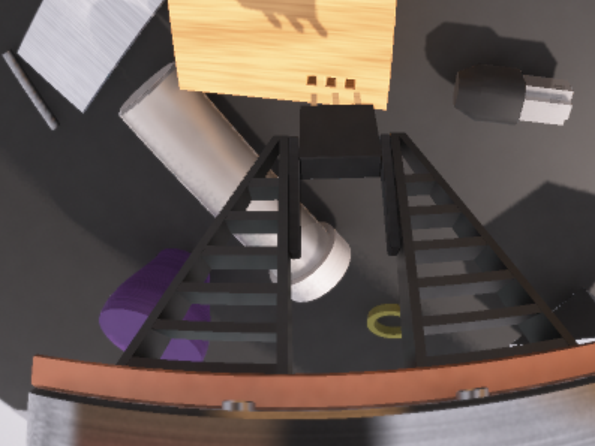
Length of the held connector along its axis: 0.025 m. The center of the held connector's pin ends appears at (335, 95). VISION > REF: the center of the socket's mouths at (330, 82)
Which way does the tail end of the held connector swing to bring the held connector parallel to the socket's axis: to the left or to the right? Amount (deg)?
left, 12°
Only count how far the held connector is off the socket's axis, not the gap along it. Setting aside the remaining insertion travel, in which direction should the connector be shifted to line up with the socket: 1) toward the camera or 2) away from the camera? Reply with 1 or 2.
2
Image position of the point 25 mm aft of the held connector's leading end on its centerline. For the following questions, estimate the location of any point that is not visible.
(340, 167)
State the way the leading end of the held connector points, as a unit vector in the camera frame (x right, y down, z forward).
[-0.04, -0.58, 0.81]
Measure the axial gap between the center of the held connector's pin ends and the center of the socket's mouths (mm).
11.9 mm
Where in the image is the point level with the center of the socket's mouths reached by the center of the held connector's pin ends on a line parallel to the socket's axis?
(342, 71)
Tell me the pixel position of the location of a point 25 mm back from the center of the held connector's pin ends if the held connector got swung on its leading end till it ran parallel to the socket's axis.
(316, 160)
